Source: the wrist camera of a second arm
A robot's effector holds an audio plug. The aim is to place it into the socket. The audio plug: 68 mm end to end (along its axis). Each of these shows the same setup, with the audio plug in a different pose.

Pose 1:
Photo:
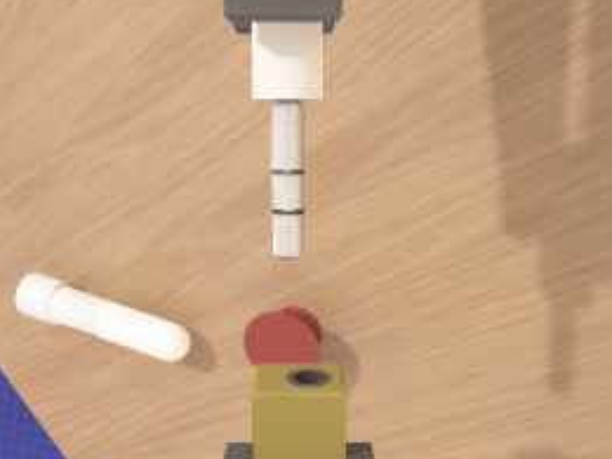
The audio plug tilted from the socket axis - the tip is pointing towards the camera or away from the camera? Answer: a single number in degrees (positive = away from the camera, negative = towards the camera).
0

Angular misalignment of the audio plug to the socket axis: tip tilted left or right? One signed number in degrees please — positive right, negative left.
0

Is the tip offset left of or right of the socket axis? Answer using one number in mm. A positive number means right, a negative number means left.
-4.2

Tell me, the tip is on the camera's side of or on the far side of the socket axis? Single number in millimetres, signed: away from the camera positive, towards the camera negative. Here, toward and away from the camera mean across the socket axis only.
+0.1
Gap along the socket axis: 26.4 mm

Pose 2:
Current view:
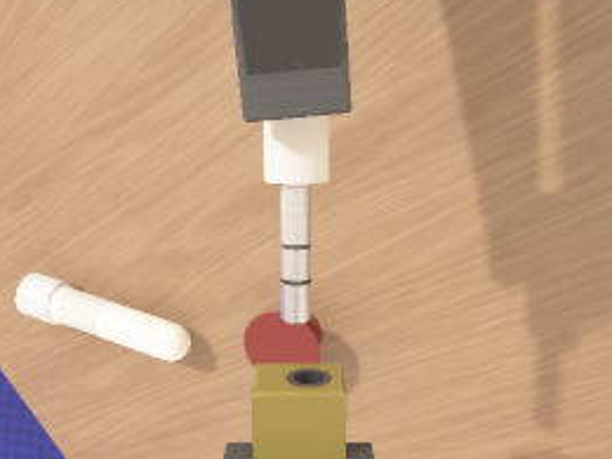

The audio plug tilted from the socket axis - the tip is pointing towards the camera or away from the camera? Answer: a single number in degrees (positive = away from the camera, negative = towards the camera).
0

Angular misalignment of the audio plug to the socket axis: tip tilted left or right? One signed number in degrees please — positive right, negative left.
0

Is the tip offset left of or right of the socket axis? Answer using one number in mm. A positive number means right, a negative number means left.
-2.7

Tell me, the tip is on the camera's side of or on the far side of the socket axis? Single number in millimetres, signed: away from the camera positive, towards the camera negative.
+4.8
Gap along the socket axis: 11.1 mm

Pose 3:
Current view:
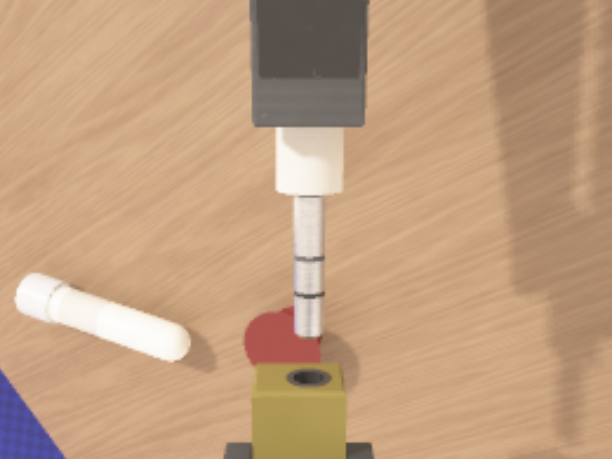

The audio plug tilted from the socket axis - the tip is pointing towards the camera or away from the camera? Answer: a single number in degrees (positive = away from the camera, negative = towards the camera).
0

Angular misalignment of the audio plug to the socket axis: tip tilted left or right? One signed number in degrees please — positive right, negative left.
0

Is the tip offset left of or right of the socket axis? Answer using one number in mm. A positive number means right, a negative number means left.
0.0

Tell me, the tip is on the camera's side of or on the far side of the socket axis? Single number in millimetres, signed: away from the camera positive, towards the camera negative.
0.0
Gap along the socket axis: 9.8 mm

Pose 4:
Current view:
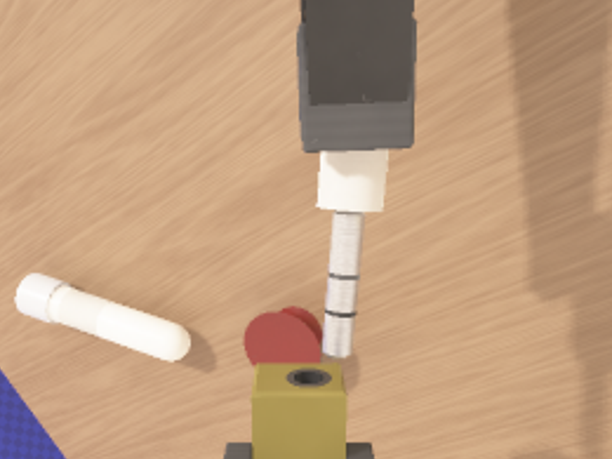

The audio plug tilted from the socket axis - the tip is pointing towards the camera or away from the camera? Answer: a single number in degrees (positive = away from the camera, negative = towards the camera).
-5

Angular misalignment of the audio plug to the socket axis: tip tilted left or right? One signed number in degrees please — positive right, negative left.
-4

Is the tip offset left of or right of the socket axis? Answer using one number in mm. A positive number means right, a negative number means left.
+5.9

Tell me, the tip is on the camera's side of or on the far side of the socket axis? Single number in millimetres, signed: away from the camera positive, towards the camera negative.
-3.6
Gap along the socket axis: 6.7 mm

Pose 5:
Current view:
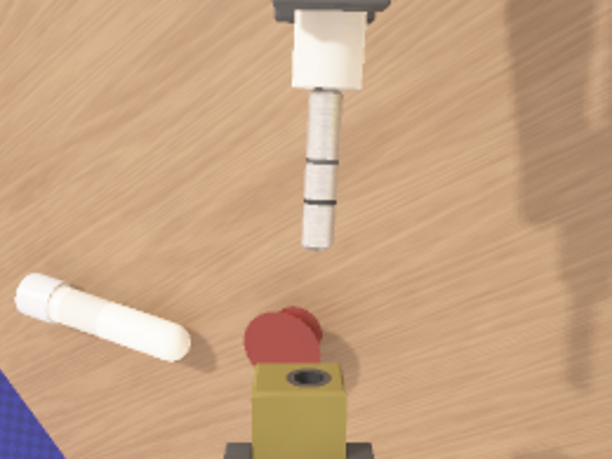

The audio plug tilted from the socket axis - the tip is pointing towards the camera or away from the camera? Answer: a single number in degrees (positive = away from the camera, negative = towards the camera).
-2

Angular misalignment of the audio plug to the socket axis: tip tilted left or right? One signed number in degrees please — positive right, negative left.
-3

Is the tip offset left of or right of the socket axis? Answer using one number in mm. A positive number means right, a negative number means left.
+1.6

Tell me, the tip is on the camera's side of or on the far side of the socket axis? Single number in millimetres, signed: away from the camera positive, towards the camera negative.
-0.9
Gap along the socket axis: 28.4 mm

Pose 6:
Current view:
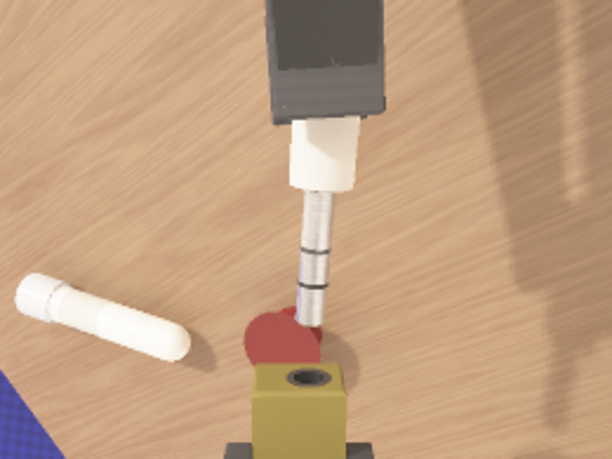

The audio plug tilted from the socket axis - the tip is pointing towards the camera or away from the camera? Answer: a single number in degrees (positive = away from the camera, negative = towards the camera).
+4

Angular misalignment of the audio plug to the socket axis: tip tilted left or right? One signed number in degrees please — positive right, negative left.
-4

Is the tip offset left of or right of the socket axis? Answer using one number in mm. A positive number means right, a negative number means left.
+0.2

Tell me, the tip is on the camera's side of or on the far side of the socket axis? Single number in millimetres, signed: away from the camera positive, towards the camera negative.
+5.0
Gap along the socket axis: 10.7 mm

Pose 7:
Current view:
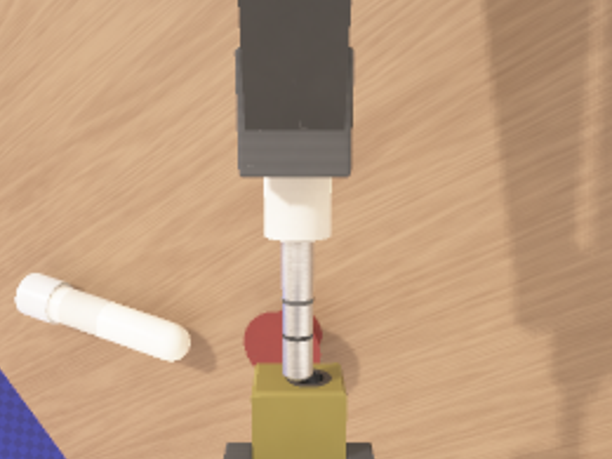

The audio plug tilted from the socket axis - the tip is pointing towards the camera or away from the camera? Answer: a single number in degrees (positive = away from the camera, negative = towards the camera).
0

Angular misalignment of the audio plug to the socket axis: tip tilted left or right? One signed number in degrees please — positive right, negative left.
0

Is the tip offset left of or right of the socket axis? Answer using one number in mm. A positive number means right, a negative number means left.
-2.3

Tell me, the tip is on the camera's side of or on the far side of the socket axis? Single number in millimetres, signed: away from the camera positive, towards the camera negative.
-3.2
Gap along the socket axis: 1.7 mm

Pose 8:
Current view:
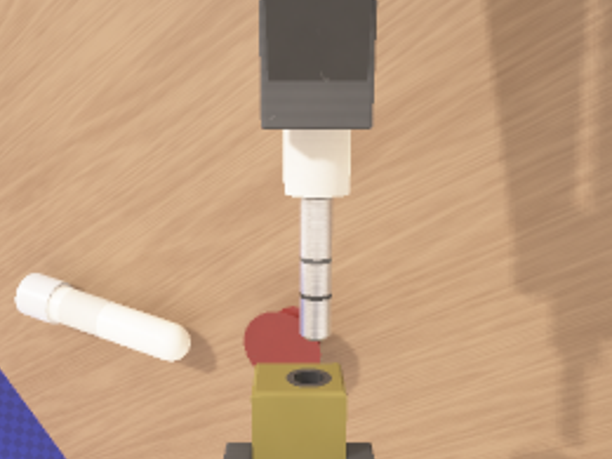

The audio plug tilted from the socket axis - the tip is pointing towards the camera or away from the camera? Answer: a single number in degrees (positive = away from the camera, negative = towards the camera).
0

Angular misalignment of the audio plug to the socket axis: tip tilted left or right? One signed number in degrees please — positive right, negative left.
0

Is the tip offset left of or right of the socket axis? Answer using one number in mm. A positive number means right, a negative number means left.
+1.4

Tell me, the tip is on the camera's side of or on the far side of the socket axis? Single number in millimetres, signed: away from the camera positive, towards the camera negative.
0.0
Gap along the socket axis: 9.3 mm
